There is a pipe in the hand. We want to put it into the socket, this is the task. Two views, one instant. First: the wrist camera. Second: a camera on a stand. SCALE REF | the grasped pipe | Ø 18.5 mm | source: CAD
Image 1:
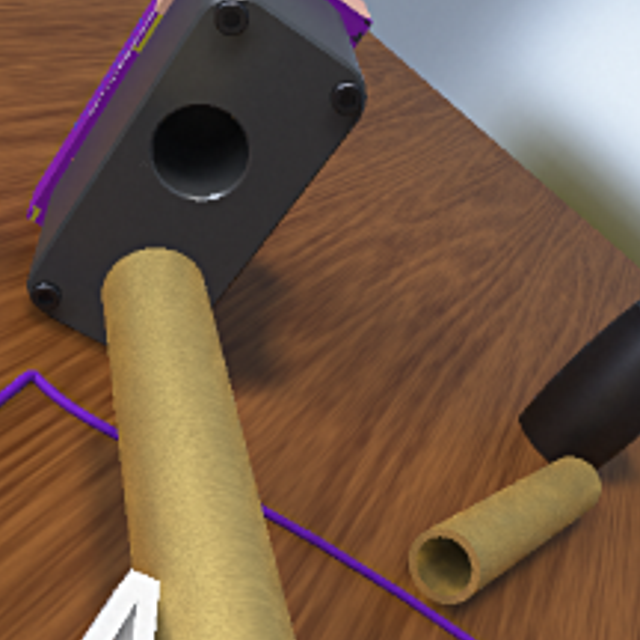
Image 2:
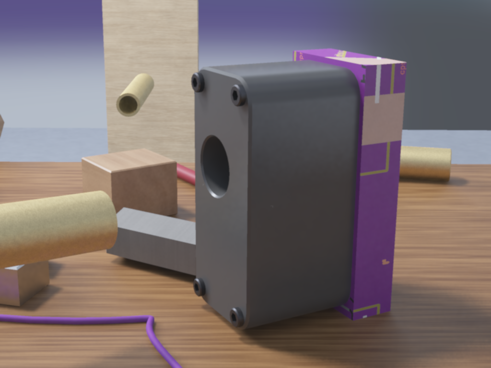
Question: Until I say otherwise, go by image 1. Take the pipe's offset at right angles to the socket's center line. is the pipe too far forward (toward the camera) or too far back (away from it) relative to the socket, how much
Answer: too far back, 11 mm
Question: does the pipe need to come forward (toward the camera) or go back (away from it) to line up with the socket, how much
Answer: forward, 11 mm
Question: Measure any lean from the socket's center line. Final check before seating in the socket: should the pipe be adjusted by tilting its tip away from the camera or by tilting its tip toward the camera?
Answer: It should be adjusted by tilting its tip 2° away from the camera.
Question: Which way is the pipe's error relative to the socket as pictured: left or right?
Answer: Left
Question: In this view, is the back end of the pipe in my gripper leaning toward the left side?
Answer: No
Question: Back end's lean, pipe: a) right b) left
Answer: a
